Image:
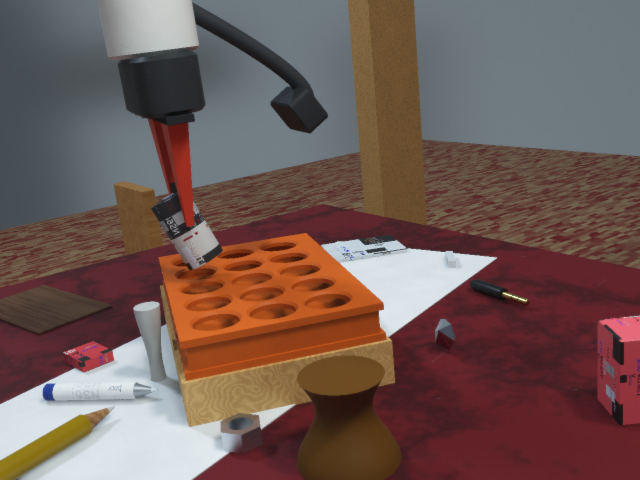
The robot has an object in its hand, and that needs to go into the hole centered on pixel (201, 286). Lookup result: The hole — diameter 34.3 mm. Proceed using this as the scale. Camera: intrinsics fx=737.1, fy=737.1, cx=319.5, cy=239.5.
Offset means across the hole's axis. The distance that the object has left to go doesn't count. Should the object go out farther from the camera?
No
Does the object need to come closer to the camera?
Yes.
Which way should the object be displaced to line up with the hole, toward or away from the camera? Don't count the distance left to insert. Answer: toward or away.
toward
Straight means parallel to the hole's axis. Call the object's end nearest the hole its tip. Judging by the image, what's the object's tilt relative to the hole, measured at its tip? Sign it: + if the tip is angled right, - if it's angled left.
23°
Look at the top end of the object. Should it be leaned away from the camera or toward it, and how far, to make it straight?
Toward the camera, 7 degrees
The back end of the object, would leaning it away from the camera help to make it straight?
No
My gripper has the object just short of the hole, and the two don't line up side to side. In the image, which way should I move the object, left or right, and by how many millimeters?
Left, 6.5 mm
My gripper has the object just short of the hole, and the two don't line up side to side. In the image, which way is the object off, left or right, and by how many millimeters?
Right, 6.5 mm
